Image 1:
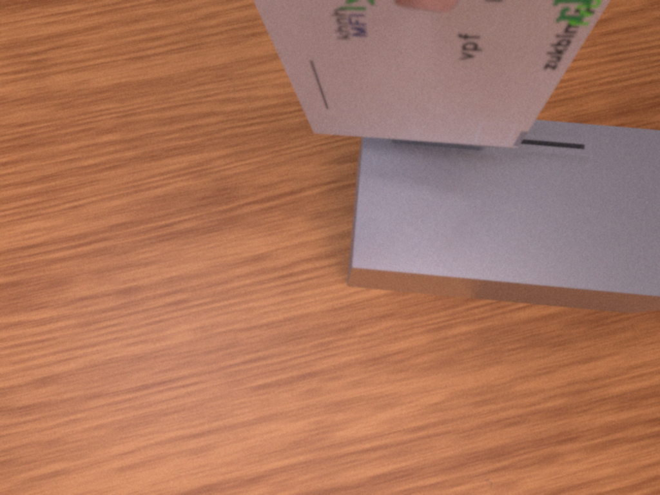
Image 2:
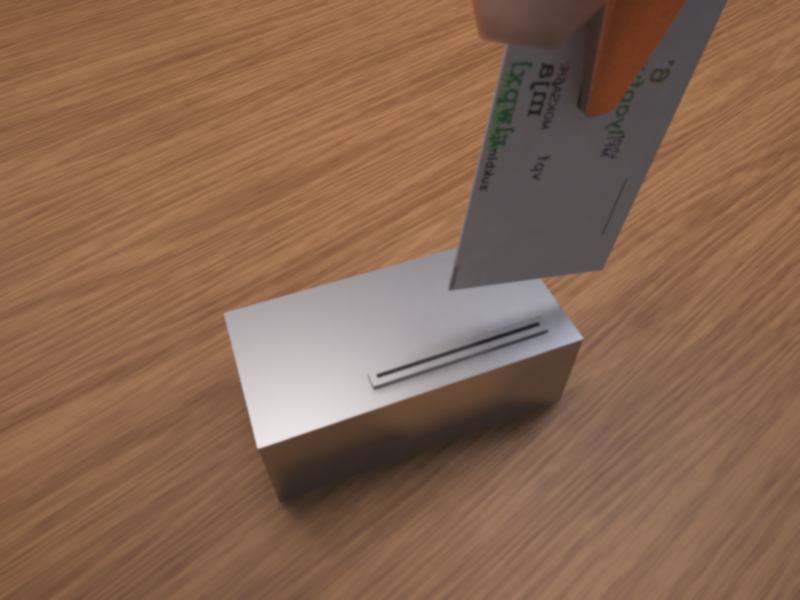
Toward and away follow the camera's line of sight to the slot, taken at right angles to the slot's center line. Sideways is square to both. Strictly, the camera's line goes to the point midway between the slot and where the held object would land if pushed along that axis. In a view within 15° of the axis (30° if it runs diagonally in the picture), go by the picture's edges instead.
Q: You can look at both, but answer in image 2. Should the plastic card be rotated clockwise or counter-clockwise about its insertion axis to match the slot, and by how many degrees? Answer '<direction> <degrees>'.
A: counter-clockwise 3
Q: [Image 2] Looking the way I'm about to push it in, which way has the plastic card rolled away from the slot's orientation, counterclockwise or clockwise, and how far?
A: Clockwise, 3°.
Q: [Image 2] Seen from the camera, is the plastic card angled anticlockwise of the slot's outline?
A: No
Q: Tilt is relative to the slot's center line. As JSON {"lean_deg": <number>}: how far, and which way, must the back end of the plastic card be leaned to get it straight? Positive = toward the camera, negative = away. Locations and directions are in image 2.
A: {"lean_deg": 8}
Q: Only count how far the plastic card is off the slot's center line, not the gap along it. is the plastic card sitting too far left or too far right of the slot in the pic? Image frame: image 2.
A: too far right
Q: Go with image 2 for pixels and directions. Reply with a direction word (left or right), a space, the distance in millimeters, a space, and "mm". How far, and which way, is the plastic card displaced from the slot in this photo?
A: right 16.3 mm
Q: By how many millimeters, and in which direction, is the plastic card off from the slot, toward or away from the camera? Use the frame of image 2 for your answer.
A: 21.9 mm away from the camera
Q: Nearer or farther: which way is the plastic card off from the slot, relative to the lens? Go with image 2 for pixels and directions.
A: Farther
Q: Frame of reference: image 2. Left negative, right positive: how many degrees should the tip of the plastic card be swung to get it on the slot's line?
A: 6°
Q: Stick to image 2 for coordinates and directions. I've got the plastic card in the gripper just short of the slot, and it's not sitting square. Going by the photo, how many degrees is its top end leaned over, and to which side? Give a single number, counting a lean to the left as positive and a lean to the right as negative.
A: -6°
